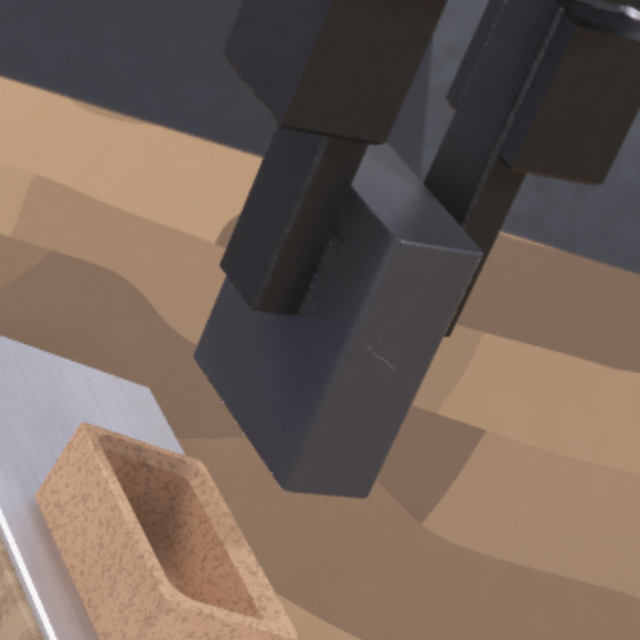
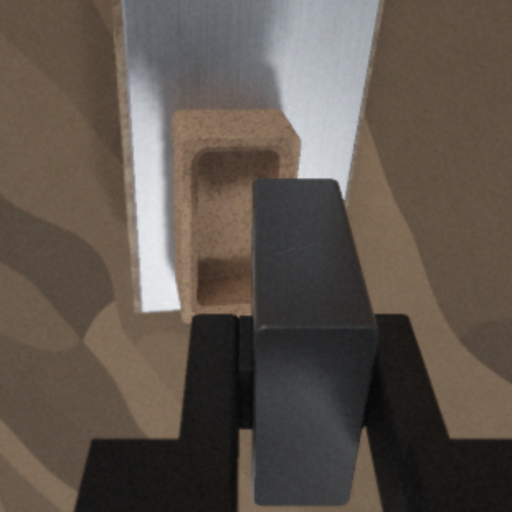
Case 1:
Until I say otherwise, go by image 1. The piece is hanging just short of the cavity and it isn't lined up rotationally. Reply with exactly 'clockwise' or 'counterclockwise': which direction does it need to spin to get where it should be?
clockwise

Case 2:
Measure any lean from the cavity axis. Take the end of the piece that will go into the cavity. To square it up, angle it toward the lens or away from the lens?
Toward the lens

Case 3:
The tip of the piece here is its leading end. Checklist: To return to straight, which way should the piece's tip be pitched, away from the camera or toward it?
The tip should be pitched 6° toward the camera.

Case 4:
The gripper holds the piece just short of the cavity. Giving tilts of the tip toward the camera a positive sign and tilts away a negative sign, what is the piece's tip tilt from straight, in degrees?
-6°

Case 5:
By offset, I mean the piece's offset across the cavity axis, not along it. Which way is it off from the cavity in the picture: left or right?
Right

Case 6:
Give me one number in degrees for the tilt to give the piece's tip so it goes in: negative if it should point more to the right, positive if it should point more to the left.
+9°

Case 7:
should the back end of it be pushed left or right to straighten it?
right

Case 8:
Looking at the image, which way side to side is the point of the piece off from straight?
Right

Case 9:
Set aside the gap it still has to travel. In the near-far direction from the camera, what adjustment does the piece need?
Move it nearer the camera.

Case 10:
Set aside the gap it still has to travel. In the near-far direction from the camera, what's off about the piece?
It's too far from the camera.
